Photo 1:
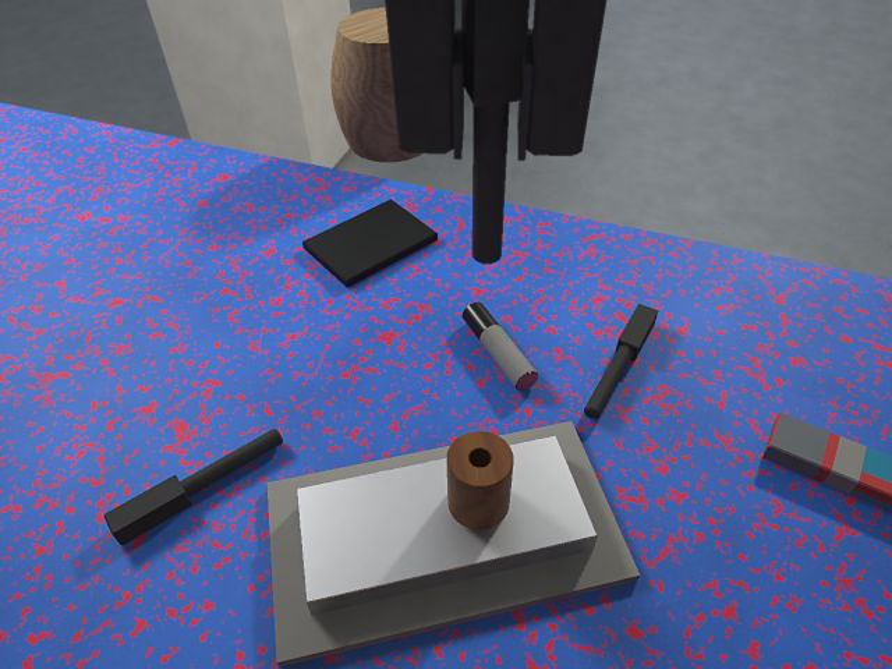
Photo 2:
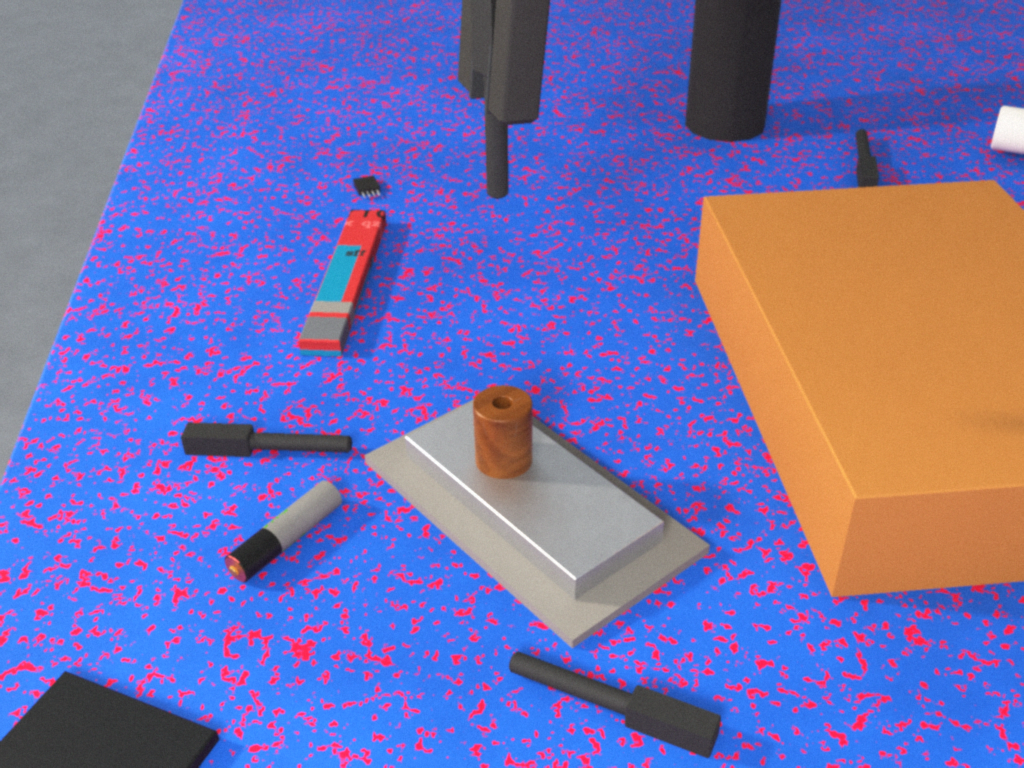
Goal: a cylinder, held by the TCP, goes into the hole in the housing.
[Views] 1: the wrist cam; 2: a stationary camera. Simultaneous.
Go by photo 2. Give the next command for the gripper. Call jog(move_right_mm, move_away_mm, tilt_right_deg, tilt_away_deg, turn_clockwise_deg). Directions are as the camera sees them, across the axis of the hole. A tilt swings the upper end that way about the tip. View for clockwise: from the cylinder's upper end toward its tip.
jog(0.0, 0.0, 0, 0, 0)
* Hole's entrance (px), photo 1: [480, 457]
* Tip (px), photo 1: [486, 257]
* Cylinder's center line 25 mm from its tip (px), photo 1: [489, 152]
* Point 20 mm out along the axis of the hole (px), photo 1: [481, 416]
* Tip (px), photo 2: [497, 194]
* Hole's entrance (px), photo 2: [502, 402]
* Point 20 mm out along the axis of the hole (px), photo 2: [501, 353]
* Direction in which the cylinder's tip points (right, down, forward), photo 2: [0.01, 0.80, 0.60]
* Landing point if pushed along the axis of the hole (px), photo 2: [502, 402]
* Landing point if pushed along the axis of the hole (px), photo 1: [480, 457]
